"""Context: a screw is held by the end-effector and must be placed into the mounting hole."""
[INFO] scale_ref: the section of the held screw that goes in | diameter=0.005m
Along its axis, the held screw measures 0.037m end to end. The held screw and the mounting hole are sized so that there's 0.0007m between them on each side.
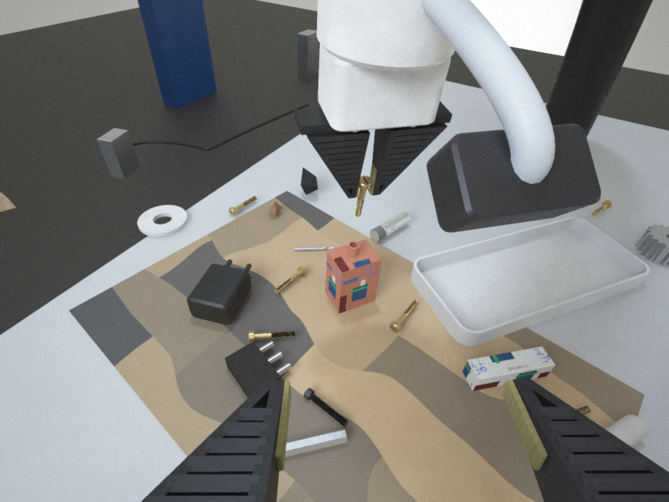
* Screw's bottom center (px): (357, 214)
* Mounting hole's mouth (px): (354, 244)
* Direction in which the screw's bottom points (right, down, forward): [-0.09, 0.52, 0.85]
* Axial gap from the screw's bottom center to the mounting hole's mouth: 29.9 mm
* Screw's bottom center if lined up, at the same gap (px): (357, 214)
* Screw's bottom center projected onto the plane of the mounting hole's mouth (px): (354, 244)
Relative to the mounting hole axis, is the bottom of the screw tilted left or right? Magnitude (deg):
Left, 4.8°
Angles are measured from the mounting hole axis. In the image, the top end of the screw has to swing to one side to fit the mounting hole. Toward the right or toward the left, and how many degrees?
Toward the left, 4.8°
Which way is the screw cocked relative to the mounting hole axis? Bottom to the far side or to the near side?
Far side
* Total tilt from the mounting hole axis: 15.6°
